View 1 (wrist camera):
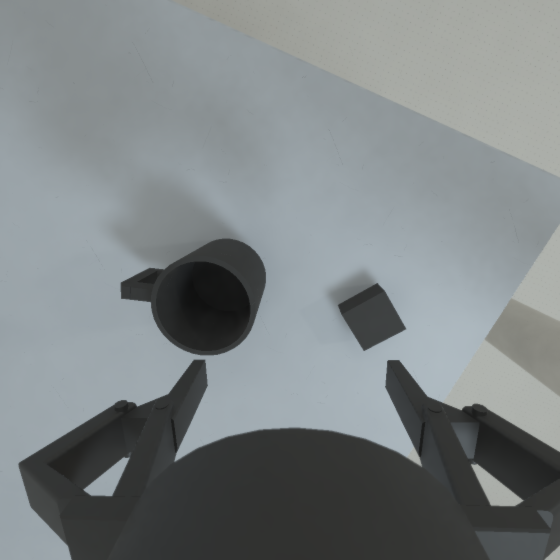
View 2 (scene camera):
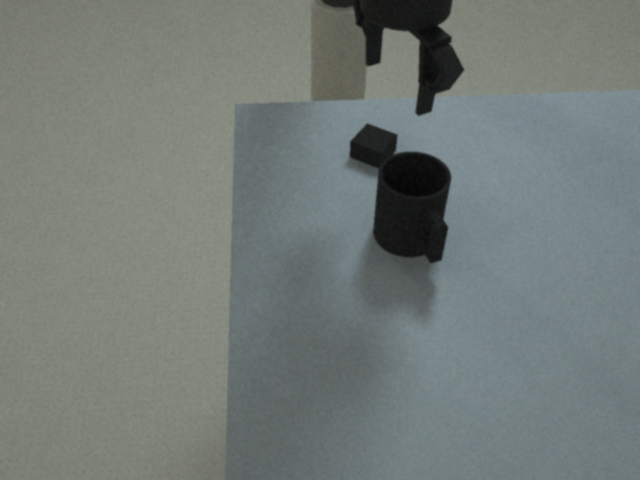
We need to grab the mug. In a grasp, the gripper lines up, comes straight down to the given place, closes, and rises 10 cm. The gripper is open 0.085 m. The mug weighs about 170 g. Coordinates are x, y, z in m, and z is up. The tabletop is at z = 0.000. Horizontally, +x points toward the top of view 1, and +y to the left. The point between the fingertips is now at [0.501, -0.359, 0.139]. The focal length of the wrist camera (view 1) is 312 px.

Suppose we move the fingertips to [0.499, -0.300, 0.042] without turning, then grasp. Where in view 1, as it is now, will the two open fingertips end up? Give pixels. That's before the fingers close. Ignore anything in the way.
[166, 306] and [273, 305]

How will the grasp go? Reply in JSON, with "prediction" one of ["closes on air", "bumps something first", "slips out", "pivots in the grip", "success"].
{"prediction": "success"}
